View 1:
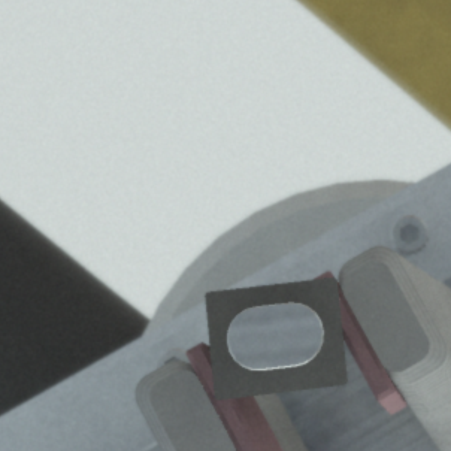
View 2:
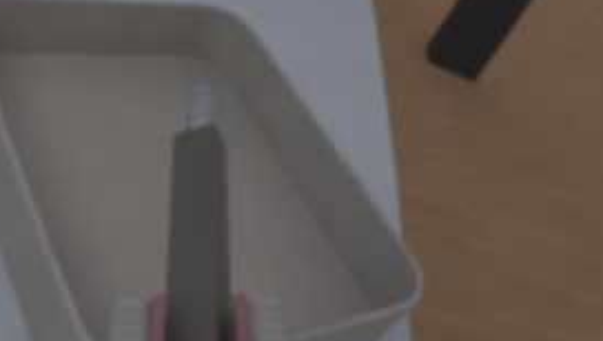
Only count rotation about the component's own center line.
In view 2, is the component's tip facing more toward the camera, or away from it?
Away
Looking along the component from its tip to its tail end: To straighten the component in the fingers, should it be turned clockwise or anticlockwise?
Anticlockwise
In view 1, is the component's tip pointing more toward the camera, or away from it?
Toward
